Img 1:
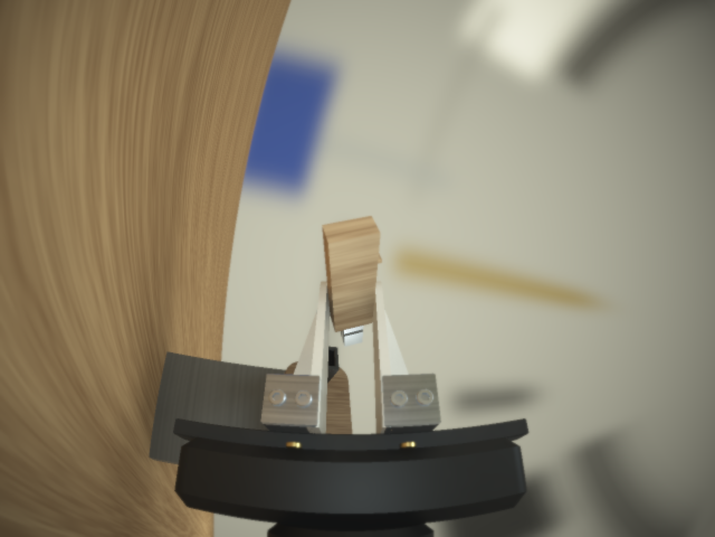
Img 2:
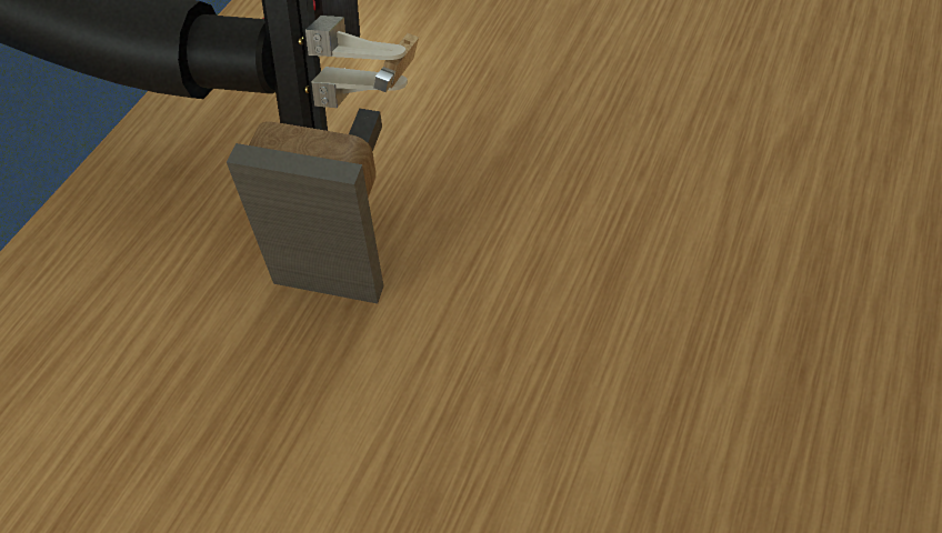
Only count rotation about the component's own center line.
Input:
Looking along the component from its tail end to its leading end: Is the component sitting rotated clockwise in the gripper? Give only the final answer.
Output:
no
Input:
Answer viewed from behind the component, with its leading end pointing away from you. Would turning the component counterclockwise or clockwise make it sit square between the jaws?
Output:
clockwise
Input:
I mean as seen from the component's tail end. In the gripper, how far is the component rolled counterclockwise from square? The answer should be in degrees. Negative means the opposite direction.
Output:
16
